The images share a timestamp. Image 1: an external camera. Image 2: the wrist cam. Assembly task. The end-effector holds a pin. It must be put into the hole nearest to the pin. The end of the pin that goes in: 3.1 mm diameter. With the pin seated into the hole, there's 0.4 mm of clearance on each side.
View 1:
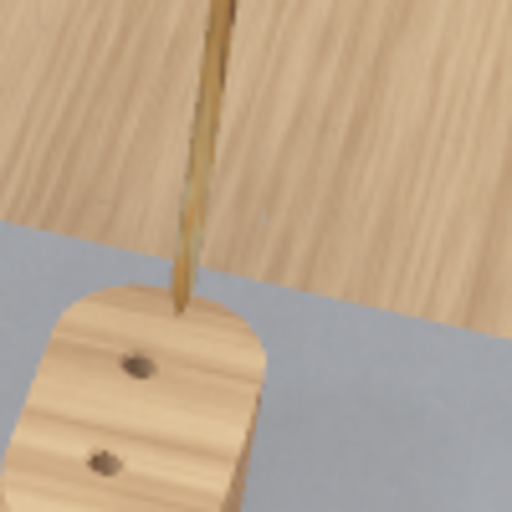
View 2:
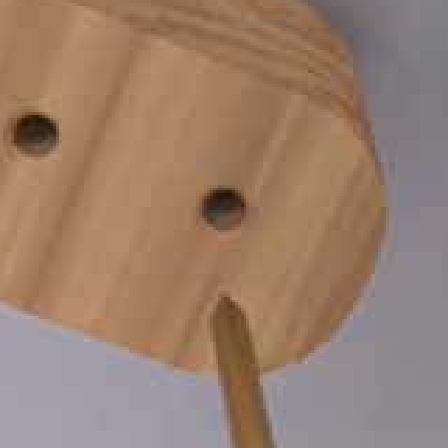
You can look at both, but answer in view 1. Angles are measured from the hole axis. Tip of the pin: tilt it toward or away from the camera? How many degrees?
Away, 4°
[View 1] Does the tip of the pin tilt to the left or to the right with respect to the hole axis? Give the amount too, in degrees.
0 degrees
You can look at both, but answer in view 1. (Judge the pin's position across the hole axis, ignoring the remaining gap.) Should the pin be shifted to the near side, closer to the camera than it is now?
Yes
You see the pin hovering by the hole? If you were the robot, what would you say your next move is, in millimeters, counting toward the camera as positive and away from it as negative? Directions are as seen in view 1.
+1 mm
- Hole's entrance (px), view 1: (141, 363)
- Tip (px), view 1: (178, 315)
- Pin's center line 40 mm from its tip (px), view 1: (217, 49)
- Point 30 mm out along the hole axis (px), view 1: (164, 185)
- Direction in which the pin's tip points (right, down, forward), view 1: [-0.04, 0.68, 0.74]
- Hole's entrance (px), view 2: (225, 213)
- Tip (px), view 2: (224, 296)
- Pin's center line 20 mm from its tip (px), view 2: (247, 418)
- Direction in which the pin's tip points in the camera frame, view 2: [-0.11, -0.50, 0.86]
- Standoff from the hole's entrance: 8 mm
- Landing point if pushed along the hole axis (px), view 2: (222, 254)
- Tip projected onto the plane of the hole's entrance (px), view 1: (171, 362)
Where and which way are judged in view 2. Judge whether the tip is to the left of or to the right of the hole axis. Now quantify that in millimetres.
0 mm
